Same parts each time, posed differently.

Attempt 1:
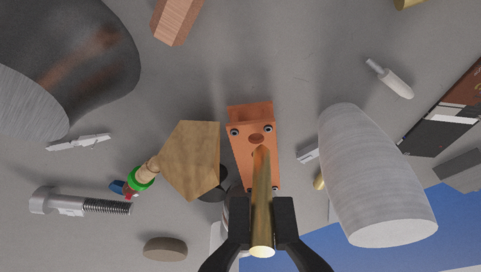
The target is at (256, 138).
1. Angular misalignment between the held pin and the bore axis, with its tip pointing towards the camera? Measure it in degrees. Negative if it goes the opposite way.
-8
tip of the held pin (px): (261, 145)
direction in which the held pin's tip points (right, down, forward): [0.07, -0.62, 0.78]

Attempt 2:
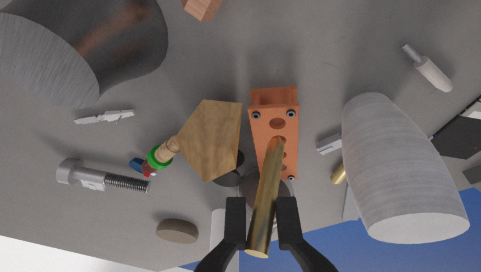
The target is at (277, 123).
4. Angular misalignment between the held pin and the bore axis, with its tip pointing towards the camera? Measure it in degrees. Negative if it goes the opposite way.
1
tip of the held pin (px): (277, 137)
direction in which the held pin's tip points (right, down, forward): [0.24, -0.75, 0.62]

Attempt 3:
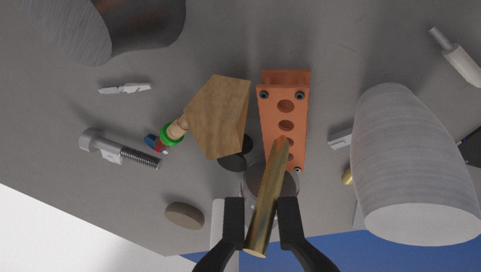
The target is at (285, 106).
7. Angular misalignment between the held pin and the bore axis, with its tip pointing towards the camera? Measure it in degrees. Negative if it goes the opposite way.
5
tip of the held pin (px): (283, 136)
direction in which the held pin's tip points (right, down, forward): [0.30, -0.76, 0.58]

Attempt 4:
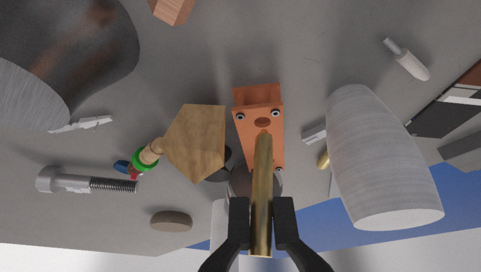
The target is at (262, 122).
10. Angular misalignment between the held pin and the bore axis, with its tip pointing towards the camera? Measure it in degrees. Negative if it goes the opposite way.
4
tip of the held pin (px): (264, 130)
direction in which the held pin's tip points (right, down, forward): [0.08, -0.85, 0.53]

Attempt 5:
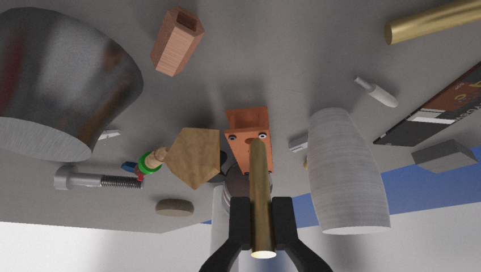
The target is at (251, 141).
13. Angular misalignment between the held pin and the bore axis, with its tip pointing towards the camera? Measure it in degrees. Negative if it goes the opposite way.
-13
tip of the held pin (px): (256, 139)
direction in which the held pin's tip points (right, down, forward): [0.00, -0.72, 0.69]
